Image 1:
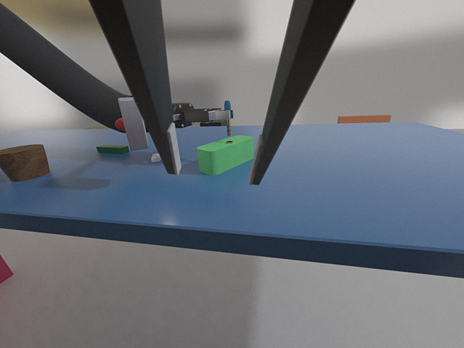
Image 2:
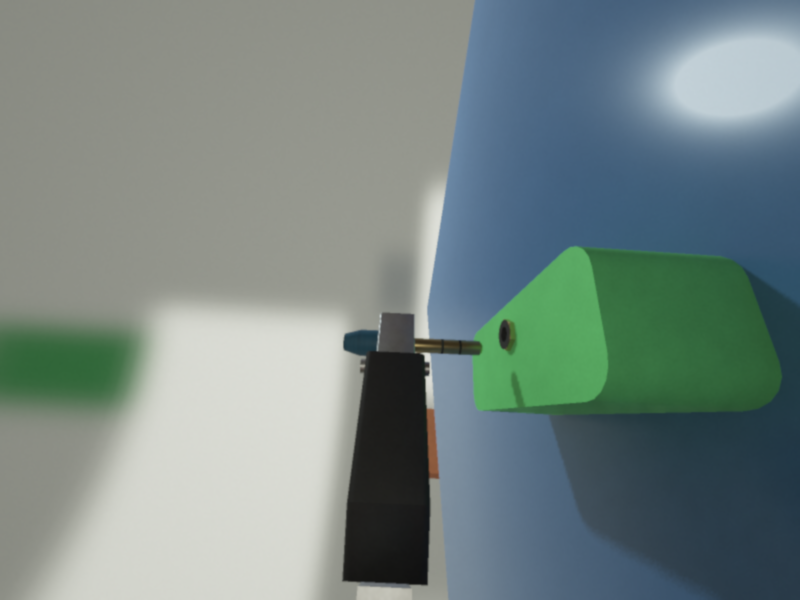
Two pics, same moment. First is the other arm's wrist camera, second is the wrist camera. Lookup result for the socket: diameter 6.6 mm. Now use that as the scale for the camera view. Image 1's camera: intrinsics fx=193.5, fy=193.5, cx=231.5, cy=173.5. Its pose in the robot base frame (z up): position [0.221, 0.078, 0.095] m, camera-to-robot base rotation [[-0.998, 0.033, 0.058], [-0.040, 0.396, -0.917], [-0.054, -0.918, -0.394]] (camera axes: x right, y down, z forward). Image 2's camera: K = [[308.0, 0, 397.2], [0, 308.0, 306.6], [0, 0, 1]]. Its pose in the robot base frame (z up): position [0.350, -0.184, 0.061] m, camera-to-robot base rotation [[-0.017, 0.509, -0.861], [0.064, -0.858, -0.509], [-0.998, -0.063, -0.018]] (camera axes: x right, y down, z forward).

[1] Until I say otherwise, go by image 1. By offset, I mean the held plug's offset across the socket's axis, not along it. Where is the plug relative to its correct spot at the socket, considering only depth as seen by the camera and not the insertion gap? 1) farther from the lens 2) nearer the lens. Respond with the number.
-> 1
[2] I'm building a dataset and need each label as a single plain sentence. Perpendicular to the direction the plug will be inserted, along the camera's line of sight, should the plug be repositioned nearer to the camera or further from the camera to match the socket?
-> It should be repositioned nearer to the camera.
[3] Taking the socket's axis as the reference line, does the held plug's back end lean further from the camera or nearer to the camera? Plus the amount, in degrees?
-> 1 deg further
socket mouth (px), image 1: (229, 141)
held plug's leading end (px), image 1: (229, 135)
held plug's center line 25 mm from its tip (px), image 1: (228, 121)
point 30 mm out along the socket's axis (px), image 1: (228, 124)
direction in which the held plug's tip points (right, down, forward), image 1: [0.04, 0.93, 0.37]
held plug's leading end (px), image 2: (481, 348)
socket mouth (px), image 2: (503, 334)
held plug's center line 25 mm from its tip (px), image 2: (423, 345)
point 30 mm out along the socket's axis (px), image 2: (433, 330)
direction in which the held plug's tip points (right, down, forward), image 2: [1.00, 0.05, 0.00]
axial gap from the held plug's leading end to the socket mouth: 8.5 mm
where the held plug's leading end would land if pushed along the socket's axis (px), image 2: (500, 349)
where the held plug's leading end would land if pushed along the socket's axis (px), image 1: (229, 140)
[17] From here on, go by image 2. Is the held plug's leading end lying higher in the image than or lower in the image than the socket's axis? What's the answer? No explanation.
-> lower
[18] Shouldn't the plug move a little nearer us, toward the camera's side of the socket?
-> Yes
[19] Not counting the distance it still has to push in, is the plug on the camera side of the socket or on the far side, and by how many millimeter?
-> On the far side, 3.4 mm.
